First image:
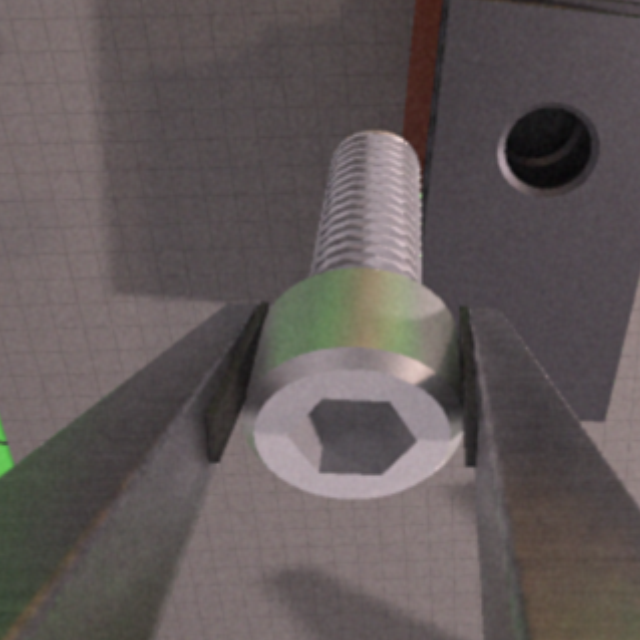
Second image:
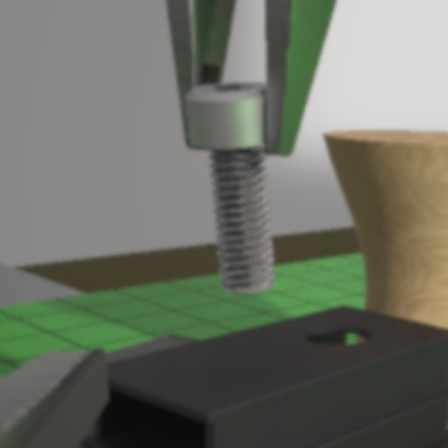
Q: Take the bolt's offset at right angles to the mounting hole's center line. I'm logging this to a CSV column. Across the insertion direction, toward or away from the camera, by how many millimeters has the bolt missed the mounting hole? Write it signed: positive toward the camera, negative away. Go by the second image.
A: -26
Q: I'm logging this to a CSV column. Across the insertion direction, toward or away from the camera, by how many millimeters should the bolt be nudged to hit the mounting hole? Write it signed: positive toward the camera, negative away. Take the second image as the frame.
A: 26
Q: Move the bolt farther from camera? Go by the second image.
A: No
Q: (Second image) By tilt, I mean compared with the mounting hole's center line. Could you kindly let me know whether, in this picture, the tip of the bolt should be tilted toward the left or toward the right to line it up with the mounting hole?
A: The tip should be tilted toward the left.
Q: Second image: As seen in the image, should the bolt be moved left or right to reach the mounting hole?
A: Right
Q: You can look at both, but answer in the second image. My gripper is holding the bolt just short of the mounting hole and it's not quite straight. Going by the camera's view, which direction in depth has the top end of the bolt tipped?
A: Toward the camera
